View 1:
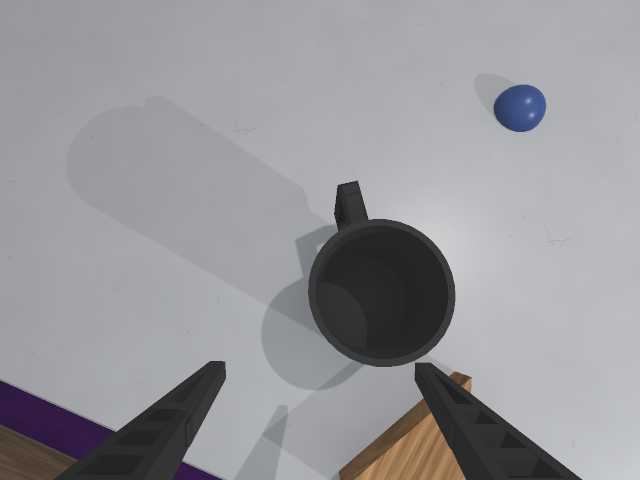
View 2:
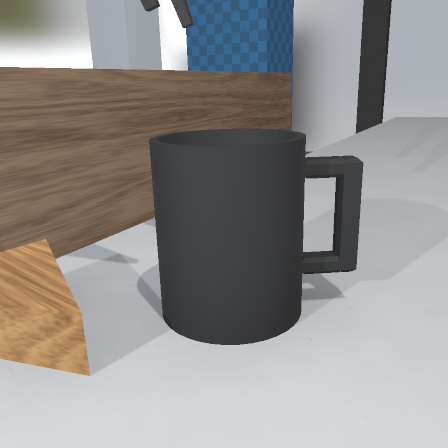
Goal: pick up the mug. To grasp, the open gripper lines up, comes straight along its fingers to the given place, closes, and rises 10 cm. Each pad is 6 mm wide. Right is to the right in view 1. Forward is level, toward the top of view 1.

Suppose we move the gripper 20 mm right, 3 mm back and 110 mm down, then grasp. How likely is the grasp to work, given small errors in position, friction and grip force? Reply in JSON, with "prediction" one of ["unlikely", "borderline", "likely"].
{"prediction": "unlikely"}

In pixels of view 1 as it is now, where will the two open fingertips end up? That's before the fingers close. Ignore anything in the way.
(304, 351) and (401, 352)

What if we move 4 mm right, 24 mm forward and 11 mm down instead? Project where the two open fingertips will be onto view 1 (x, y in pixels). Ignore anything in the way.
(250, 295) and (414, 296)

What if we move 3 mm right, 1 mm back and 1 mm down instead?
(235, 372) and (422, 374)
